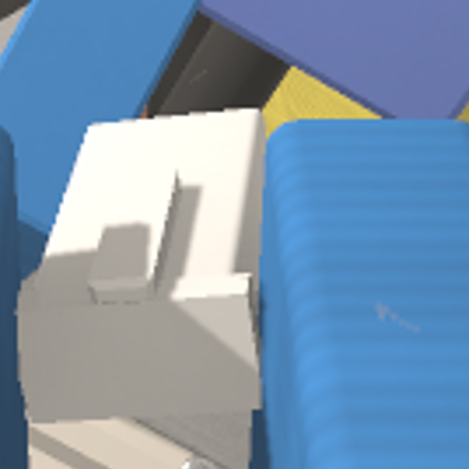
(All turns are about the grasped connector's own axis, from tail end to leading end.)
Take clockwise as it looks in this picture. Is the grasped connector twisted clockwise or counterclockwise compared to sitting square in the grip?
counterclockwise
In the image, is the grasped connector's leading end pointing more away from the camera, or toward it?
away
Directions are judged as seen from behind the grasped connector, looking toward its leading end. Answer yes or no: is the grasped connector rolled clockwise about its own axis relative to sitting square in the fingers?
no
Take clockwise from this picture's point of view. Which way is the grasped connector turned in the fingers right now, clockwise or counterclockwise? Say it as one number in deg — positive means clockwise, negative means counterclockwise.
-10
